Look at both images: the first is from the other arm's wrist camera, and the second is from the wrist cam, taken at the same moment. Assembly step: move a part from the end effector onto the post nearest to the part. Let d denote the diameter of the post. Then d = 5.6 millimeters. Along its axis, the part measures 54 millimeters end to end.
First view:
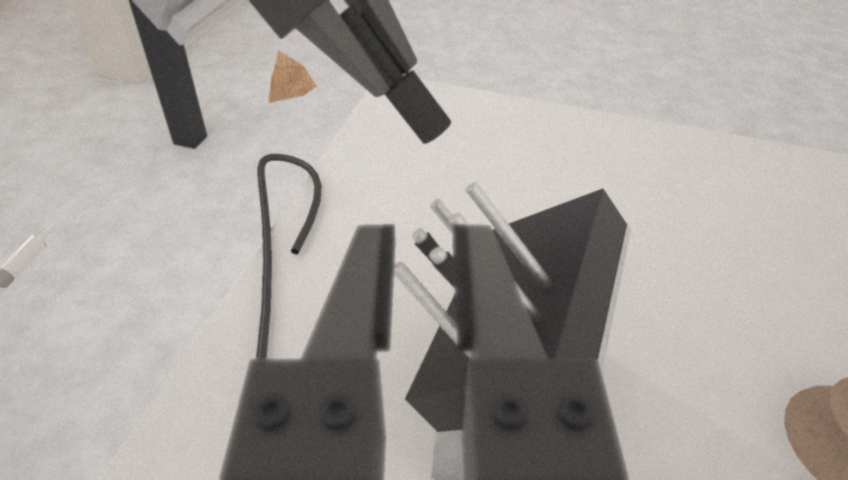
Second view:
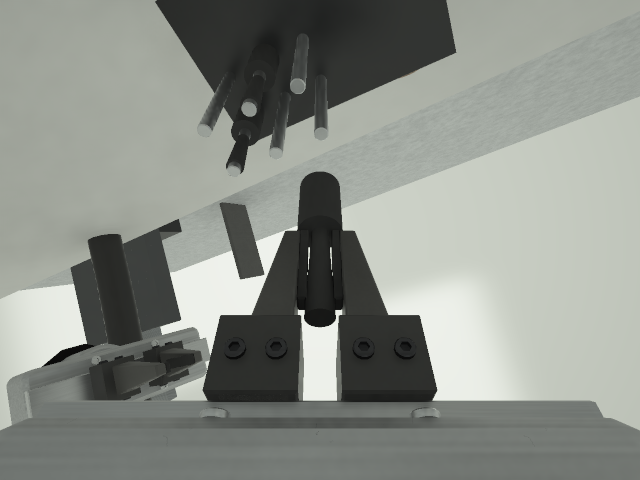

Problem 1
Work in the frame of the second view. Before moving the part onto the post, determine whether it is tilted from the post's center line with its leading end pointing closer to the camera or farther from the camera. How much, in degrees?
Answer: 0.0 degrees
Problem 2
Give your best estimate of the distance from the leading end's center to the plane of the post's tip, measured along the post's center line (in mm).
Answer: 27
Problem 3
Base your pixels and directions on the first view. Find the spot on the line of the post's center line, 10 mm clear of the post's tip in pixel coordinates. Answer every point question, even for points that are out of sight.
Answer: [456, 167]
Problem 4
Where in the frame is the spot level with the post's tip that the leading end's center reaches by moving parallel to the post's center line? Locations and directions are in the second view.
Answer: [319, 148]
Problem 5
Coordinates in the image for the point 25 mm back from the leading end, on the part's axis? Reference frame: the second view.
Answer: [319, 236]
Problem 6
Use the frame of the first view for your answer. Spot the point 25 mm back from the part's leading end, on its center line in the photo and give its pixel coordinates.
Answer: [396, 78]
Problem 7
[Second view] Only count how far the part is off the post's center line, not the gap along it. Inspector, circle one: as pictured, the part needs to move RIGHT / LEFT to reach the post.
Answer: Right
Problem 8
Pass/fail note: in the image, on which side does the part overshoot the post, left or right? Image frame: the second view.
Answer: Left
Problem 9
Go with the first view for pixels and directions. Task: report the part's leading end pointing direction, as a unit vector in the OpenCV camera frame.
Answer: [0.61, 0.72, 0.35]
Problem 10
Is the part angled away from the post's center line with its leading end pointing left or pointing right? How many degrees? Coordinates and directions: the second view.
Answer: 0.1 degrees right
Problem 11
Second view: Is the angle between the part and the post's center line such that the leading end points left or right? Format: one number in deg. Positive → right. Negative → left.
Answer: 0.1
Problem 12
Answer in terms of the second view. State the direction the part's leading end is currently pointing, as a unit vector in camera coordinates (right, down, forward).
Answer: [0.00, -0.68, 0.73]
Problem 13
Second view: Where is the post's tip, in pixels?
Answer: [321, 134]
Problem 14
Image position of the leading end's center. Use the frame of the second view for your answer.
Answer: [319, 187]
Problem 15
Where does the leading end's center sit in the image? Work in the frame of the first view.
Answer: [437, 132]
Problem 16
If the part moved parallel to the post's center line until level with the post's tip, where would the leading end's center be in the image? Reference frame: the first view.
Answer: [478, 185]
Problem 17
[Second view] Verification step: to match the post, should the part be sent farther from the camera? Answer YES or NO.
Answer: NO
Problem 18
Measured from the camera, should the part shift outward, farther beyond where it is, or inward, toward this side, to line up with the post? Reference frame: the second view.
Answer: Inward
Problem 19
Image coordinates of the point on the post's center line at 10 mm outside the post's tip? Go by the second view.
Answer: [321, 147]
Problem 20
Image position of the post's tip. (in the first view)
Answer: [470, 186]
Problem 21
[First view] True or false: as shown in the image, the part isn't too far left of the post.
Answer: True
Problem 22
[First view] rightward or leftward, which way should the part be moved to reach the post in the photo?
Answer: leftward
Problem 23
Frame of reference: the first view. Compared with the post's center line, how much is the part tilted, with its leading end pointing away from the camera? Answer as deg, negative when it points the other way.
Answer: 0.0
